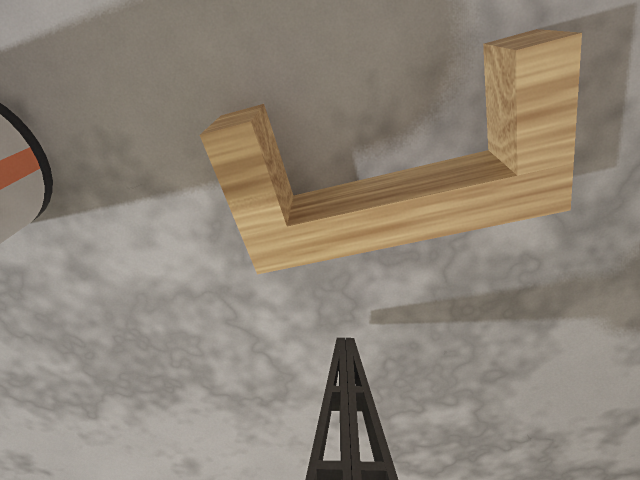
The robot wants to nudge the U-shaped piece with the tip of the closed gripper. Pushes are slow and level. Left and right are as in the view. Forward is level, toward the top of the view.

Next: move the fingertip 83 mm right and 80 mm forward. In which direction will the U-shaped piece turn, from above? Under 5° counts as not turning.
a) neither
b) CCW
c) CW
a

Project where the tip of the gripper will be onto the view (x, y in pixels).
(634, 152)

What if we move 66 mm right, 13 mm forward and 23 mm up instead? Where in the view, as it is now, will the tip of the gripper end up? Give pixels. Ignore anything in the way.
(545, 369)

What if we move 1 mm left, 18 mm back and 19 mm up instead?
(341, 413)

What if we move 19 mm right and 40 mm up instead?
(409, 438)

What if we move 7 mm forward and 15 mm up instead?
(346, 361)

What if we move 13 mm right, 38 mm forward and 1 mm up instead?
(386, 269)
